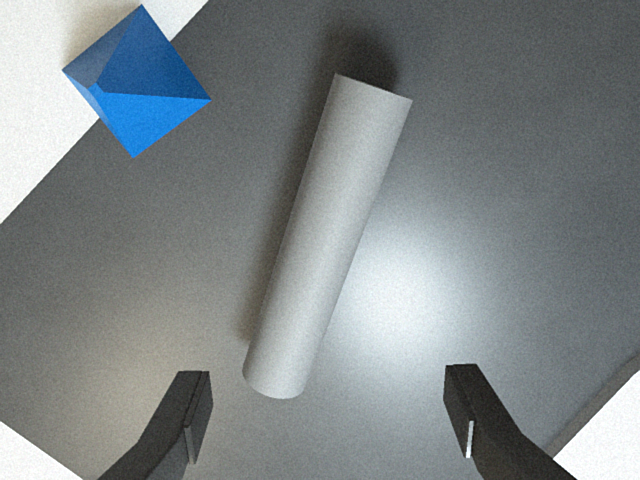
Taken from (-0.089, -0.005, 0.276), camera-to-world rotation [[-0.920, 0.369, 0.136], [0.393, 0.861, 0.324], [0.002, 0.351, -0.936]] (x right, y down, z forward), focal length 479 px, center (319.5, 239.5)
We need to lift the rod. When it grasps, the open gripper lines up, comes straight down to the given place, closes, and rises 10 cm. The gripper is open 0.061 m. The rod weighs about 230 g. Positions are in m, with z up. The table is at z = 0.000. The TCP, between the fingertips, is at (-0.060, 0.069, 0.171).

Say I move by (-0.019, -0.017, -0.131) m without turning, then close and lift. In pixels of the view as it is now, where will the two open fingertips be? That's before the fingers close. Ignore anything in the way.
(283, 183) and (405, 179)

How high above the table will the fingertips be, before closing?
0.040 m

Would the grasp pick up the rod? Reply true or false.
false

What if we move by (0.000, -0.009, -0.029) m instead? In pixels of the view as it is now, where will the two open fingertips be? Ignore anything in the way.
(218, 307) and (412, 302)

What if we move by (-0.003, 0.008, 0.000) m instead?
(234, 407) and (462, 401)

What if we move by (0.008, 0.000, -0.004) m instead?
(190, 386) and (413, 381)
